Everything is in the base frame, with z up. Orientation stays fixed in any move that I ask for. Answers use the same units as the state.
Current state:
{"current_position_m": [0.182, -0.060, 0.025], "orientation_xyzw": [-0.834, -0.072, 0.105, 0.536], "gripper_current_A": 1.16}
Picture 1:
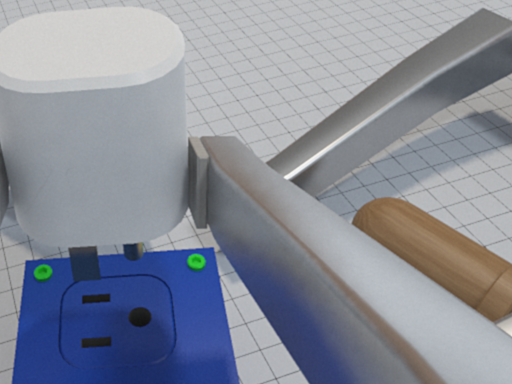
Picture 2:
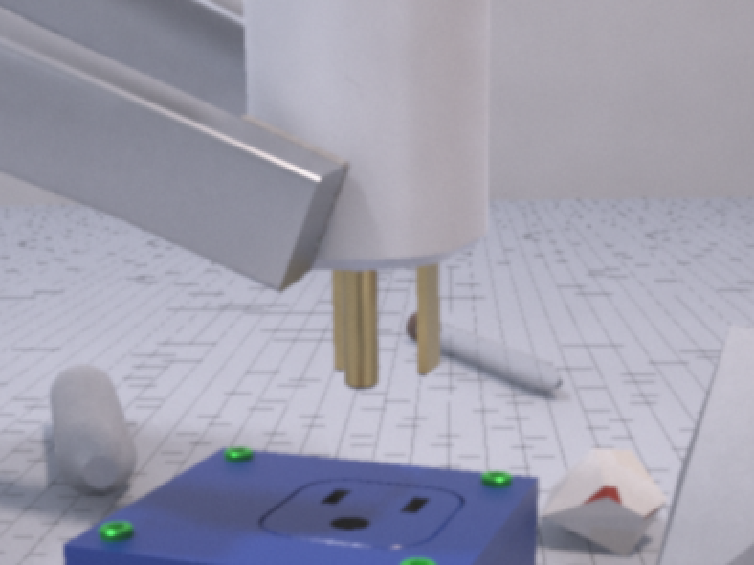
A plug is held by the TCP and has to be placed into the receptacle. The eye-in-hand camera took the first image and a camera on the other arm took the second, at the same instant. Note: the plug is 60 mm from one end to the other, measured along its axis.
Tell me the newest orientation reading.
[-0.834, -0.072, 0.105, 0.536]

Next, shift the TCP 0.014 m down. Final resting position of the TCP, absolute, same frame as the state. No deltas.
[0.182, -0.060, 0.011]

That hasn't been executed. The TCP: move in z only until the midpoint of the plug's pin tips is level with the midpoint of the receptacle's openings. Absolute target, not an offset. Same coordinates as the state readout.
[0.182, -0.060, 0.005]
